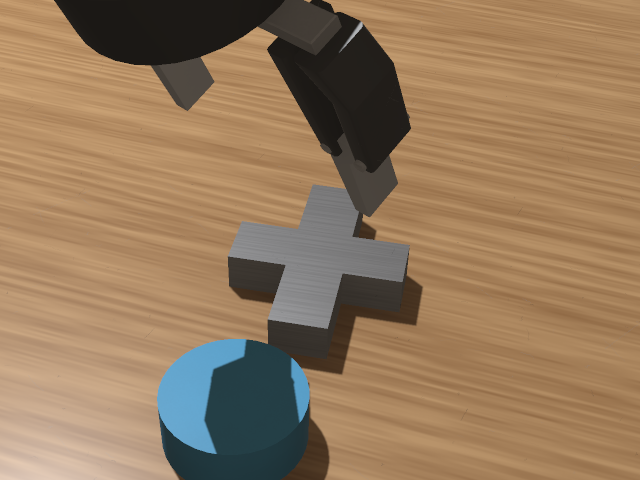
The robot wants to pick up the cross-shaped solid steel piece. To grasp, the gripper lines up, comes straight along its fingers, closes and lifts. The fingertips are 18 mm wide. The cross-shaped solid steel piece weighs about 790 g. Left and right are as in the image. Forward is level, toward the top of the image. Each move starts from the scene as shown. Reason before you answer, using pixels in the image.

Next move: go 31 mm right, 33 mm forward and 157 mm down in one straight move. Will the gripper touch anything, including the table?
Path of the gripper's tip: (280, 141) to (342, 349)
Height above the table: 123 mm to -34 mm
After 103 mm, a finger hits the cross-shaped solid steel piece at (233, 247).
Answer: Yes.

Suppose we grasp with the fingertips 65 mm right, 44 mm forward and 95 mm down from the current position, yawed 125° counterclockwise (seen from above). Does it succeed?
Open fingertips: (405, 315) and (418, 191)
Their height above the table: 28 mm
Way in: clear.
Between the pads: nothing. They close 7 mm short of it.
Answer: No.
